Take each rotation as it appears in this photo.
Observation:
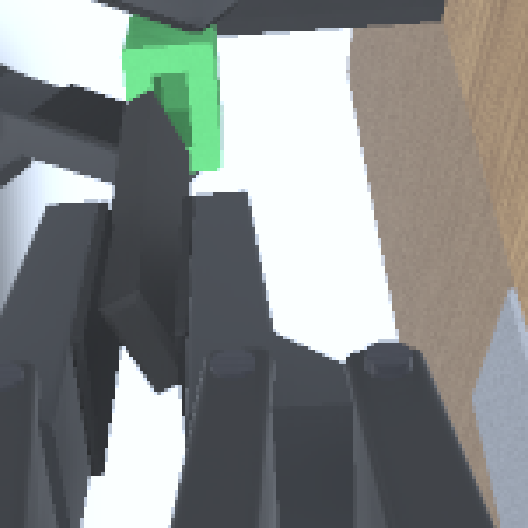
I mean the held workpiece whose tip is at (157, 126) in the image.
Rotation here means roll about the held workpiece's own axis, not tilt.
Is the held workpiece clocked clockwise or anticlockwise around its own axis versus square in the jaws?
anticlockwise
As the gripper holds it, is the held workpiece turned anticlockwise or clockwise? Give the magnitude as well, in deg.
anticlockwise, 24.5°
